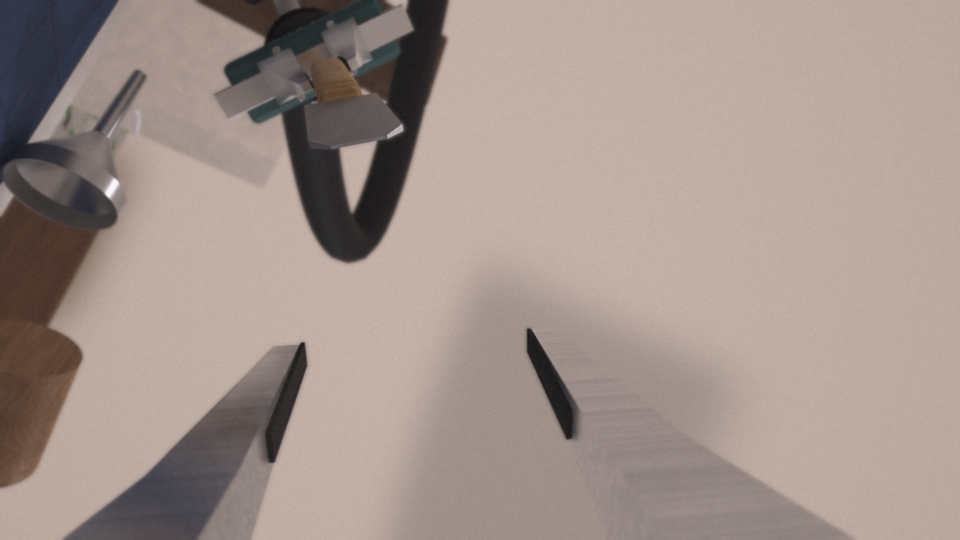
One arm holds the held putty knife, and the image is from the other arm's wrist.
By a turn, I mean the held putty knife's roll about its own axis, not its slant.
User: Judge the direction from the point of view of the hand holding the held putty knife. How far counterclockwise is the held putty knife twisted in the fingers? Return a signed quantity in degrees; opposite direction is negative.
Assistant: 15
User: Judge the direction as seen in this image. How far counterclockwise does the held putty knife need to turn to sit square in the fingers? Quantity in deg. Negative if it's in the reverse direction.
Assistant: 15
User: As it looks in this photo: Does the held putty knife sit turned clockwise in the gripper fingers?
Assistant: yes
